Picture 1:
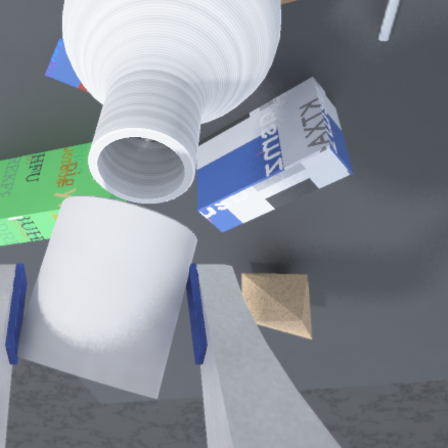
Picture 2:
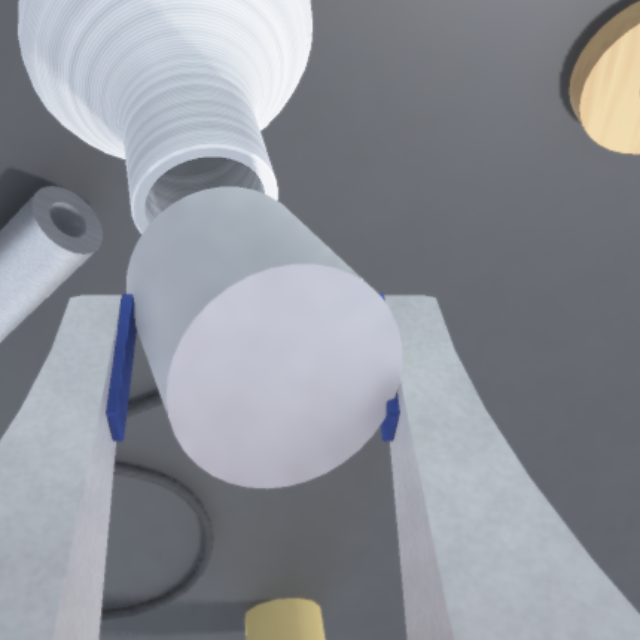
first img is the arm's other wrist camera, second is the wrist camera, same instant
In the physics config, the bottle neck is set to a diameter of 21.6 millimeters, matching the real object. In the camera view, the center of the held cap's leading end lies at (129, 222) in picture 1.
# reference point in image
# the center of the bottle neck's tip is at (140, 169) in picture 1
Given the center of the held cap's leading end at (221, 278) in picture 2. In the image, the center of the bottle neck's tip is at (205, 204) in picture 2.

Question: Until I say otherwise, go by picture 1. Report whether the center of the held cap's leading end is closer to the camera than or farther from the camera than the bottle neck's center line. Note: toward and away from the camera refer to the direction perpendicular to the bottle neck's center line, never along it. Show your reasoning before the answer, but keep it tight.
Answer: Picture 1: leading end at (129, 222), bottle neck at (140, 169)
Picture 2: leading end at (221, 278), bottle neck at (205, 204)
Let g be the gap along the axis, d the offset away from picture 1's camera, and s the offset to the right in picture 1
s ≈ -0.1 mm
In picture 1 it looks 9.8 mm out along the axis: 0.73 g + 0.69 d = 9.8
In picture 2 it looks 10.0 mm out along the axis: 0.67 g - 0.72 d - 0.16 s = 10.0
Solving: g = 14.1 mm, d = -0.7 mm
=> closer

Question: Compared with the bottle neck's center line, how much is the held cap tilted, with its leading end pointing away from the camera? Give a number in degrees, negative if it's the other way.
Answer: -24

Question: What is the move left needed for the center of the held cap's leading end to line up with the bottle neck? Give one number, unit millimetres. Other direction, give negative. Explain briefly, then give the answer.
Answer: Leading end at (129, 222), bottle neck at (140, 169)
Gap along the axis ≈ 14.1 mm
Pushed straight on, it lands at (140, 167)
Its miss has a component of 0.7 px left
Scale that way ≈ 5.01 px/mm
Offset = 0.7 / 5.01 = 0.1 mm
=> -0.1

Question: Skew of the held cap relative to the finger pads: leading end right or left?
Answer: right

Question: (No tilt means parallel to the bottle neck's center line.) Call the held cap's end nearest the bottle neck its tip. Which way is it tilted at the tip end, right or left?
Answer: right

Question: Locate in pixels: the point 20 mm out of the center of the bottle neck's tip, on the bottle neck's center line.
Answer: (124, 250)

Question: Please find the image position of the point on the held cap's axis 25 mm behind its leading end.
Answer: (89, 358)

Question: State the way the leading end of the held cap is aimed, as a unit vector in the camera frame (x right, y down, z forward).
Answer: [0.28, -0.92, 0.28]

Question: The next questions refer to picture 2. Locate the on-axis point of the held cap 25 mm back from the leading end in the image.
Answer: (280, 366)

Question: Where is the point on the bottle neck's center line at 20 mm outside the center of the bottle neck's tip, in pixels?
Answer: (228, 307)

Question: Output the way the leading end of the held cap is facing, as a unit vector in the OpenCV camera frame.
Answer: [-0.28, -0.28, 0.92]

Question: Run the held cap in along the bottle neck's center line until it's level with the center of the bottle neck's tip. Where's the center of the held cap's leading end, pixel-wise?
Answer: (206, 208)
